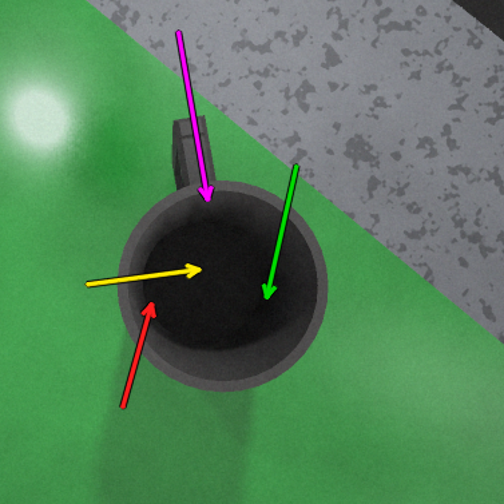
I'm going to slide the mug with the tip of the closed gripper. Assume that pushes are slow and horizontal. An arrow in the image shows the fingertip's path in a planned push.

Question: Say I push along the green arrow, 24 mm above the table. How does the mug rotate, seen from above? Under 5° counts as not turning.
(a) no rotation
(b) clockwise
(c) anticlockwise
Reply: b

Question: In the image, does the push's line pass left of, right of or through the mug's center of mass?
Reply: Right of it

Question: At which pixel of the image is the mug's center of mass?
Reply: [205, 268]

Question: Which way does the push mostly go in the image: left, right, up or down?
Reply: down

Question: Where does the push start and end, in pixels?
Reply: From [296, 166] to [266, 297]
